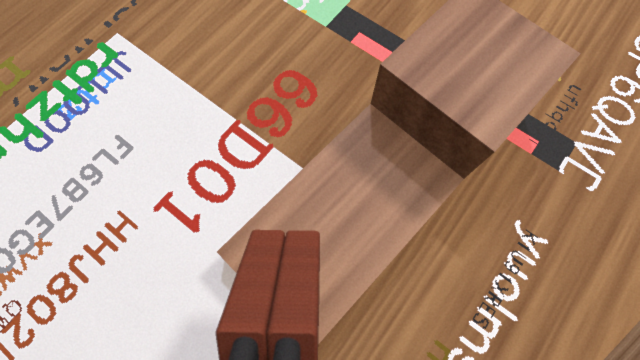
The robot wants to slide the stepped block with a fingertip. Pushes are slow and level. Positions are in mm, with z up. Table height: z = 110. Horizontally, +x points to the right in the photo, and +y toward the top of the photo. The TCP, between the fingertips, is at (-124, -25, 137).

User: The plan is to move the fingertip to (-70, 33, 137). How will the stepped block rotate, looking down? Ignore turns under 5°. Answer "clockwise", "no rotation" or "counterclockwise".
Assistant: no rotation
